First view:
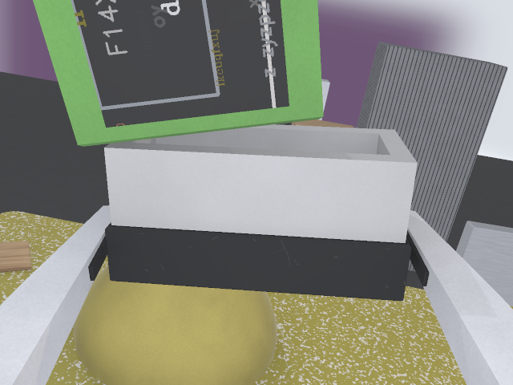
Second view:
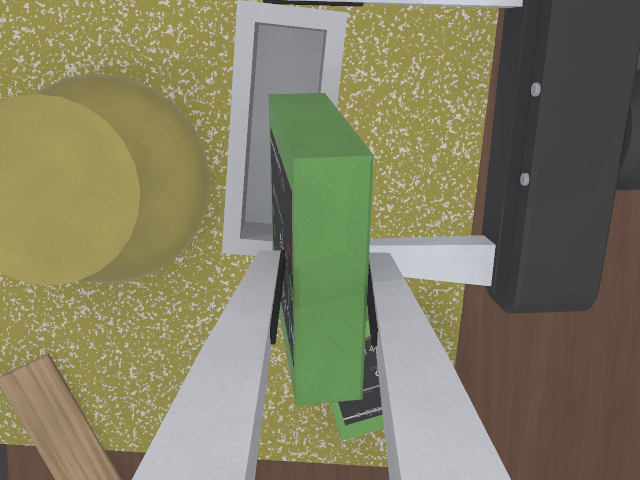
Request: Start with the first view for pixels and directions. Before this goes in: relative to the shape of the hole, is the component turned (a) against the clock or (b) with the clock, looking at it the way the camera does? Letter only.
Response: a

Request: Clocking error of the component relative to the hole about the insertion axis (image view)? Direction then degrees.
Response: CCW 6.3 deg

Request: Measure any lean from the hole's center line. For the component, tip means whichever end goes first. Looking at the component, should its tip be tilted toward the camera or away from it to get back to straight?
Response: toward

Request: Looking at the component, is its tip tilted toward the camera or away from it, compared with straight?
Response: away

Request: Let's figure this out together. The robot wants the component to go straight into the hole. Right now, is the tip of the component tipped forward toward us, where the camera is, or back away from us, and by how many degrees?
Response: Back away from us, 6.6 degrees.

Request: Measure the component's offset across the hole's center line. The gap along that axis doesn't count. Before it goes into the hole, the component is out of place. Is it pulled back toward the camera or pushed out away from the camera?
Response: Pulled back

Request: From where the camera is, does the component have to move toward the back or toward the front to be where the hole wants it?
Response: back

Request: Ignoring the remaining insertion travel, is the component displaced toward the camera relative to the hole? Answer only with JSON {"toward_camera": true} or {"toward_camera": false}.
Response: {"toward_camera": true}

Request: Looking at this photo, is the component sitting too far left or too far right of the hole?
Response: It's sitting too far left.

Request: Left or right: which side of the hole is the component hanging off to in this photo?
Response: left

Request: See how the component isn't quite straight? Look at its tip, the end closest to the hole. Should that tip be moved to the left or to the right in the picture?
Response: Left

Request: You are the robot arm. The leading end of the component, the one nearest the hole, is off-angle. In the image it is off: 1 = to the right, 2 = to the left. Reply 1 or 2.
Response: 1

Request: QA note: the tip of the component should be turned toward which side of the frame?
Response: Left
